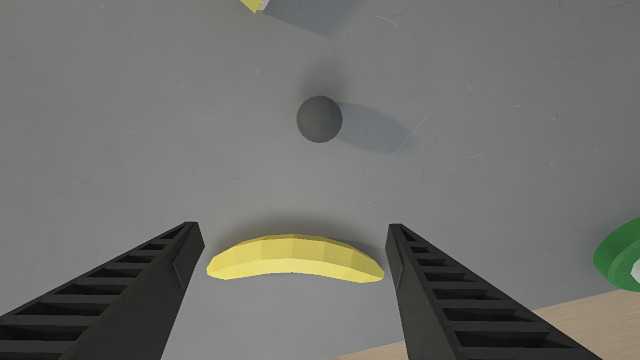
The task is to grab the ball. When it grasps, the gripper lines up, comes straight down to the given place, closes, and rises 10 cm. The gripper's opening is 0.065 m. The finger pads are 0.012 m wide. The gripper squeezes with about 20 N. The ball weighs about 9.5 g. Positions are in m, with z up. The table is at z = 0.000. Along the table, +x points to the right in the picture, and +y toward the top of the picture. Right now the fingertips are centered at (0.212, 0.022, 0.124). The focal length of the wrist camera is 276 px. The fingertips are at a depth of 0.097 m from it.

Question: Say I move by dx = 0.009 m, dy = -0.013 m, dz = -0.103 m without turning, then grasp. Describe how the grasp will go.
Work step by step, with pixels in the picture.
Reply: Open fingertips: (275, 146) and (369, 147)
Their height above the table: 0.021 m
Way in: clear.
The fingers overlap it by 0.004 m from their tips.
They only catch its edge, so the first finger pushes it aside.
Answer: A finger catches its edge, and pushes it aside.
